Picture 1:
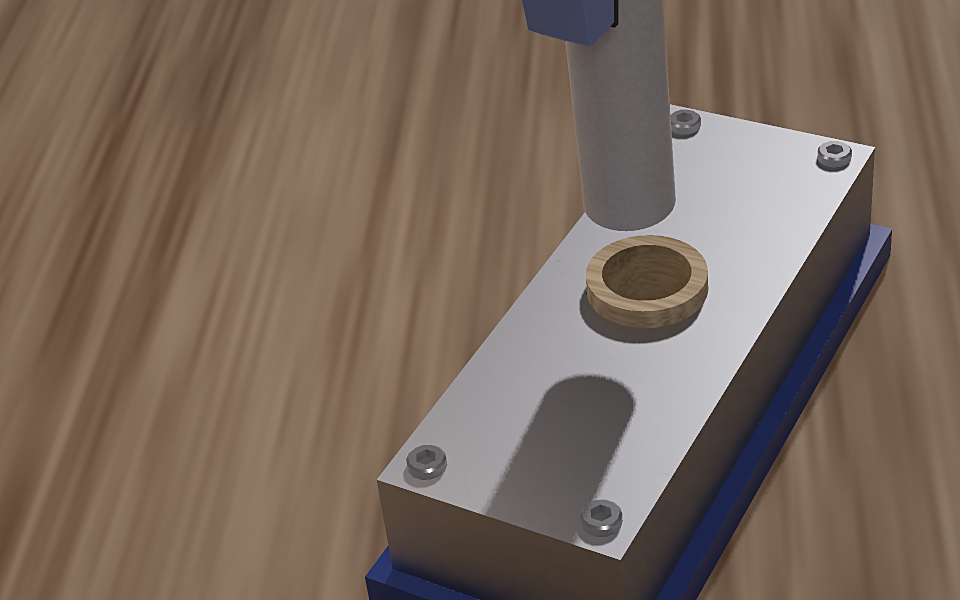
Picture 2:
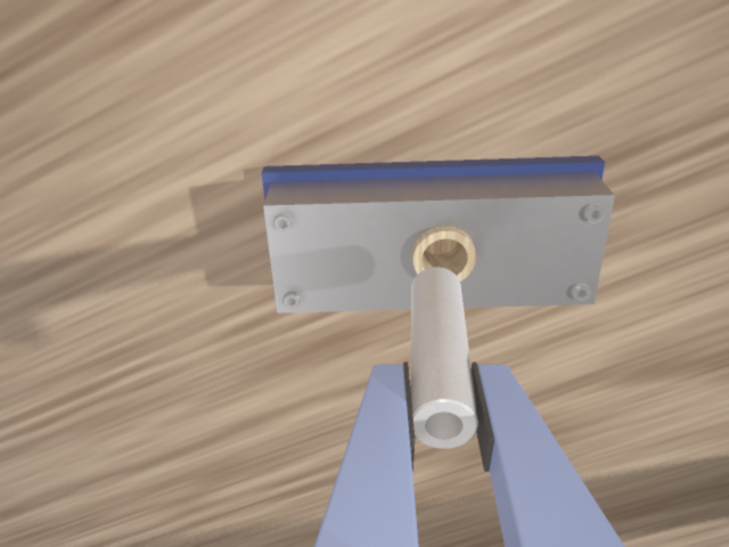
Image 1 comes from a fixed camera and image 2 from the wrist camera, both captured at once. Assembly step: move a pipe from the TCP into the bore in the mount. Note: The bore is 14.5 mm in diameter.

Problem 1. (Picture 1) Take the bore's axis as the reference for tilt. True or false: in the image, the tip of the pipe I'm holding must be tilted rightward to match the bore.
False

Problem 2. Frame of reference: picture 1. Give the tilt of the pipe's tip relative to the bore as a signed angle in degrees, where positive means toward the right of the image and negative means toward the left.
+2°

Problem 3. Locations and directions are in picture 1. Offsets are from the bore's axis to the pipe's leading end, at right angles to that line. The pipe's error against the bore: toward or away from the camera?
Toward

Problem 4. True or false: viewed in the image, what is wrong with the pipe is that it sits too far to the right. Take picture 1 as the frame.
False

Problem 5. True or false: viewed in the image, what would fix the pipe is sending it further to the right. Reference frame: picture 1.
True

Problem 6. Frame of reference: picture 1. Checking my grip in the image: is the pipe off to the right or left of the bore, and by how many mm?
Left, 2.2 mm

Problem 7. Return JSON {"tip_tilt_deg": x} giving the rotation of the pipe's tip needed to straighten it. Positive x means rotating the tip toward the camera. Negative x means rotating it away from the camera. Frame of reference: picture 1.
{"tip_tilt_deg": 4}

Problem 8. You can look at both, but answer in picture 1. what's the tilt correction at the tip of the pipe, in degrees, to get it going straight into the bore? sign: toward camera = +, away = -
+4°
